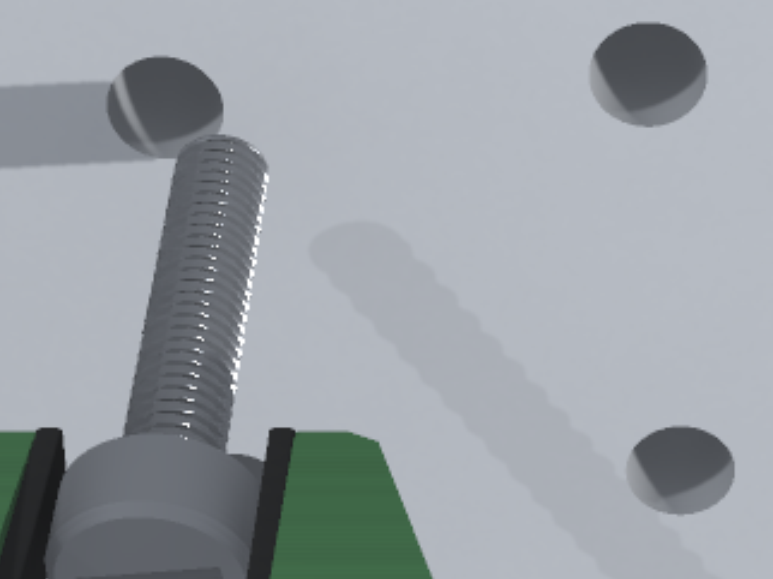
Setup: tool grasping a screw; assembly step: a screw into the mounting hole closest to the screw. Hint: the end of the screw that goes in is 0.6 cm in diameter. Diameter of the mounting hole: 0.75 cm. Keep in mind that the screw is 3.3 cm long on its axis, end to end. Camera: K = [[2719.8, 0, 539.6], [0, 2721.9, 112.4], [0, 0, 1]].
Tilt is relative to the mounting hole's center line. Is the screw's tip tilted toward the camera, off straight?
Yes.
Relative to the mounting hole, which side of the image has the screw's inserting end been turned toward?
Left
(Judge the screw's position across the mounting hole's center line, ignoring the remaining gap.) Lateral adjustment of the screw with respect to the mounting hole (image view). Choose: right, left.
Left
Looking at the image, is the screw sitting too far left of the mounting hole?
No
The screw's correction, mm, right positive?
-4.4 mm
